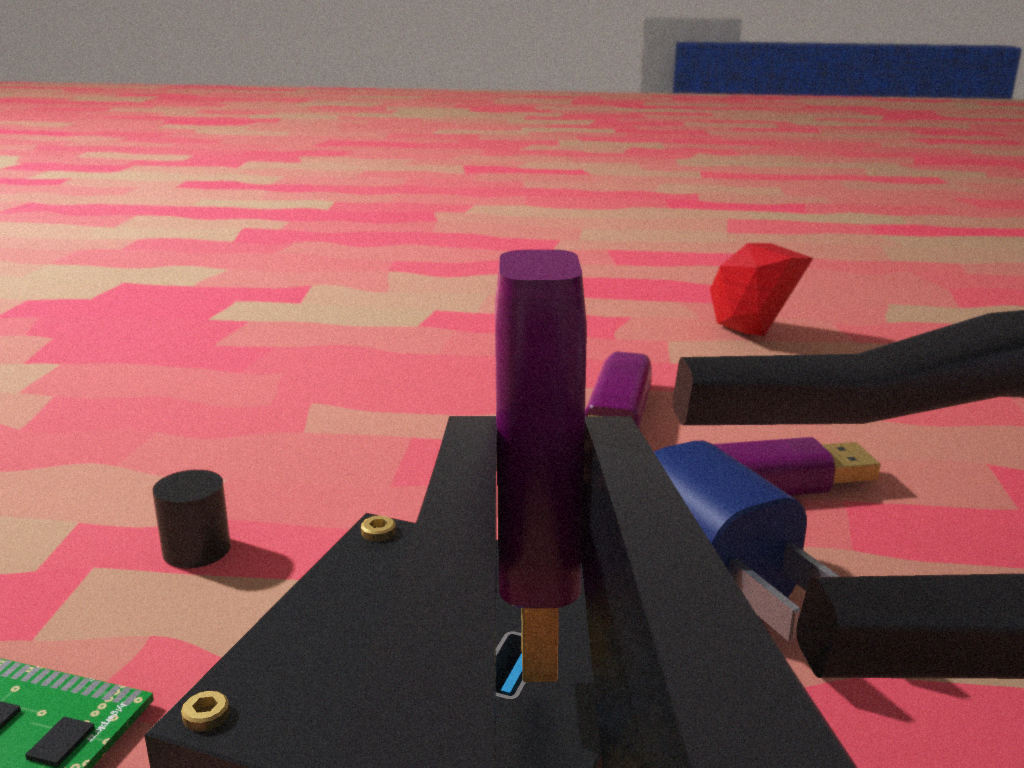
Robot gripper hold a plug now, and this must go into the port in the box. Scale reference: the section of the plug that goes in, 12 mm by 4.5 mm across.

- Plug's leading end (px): [538, 653]
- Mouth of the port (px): [511, 663]
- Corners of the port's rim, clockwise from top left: [509, 633], [543, 641], [513, 697], [477, 687]
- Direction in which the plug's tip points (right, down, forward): [0.01, 0.92, 0.38]
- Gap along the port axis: 6.5 mm
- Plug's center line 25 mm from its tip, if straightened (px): [542, 488]
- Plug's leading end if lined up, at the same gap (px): [511, 626]
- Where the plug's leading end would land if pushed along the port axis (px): [537, 691]
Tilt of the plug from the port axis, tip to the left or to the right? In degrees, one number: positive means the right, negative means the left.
1
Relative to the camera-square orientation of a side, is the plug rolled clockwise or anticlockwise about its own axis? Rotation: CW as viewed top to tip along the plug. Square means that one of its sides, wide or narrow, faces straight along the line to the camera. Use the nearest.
Anticlockwise
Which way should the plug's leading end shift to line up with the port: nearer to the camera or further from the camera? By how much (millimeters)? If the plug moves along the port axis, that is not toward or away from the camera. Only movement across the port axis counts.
5.7 mm further
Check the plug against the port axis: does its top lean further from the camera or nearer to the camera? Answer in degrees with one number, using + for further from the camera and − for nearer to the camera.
0
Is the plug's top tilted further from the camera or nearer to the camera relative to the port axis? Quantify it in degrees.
0°
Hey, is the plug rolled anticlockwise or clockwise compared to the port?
Anticlockwise
